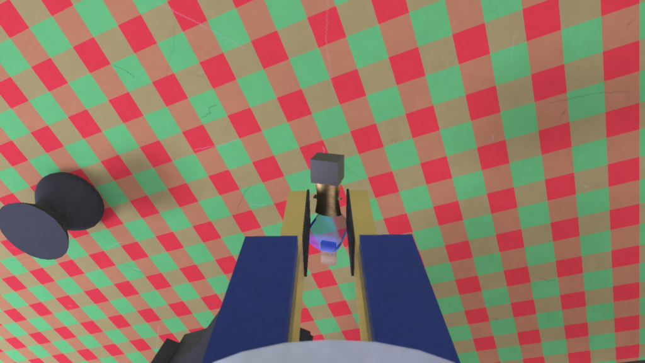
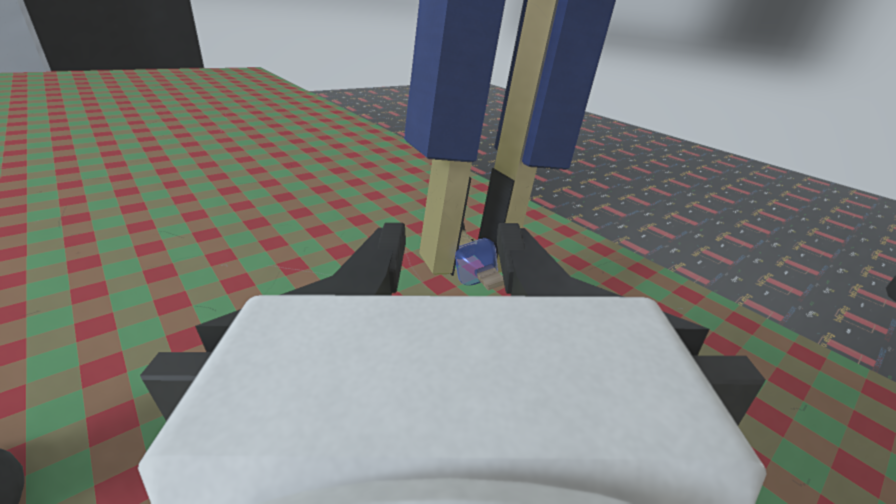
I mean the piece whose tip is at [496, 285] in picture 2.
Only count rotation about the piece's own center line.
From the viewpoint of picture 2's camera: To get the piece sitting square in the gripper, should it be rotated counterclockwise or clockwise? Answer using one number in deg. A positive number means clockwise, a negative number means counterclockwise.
18
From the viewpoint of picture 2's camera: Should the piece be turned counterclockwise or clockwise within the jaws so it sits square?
clockwise
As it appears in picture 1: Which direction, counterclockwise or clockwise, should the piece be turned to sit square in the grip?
counterclockwise
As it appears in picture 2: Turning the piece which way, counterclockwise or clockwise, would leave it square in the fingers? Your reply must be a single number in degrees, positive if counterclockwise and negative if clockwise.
-18
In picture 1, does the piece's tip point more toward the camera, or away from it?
away
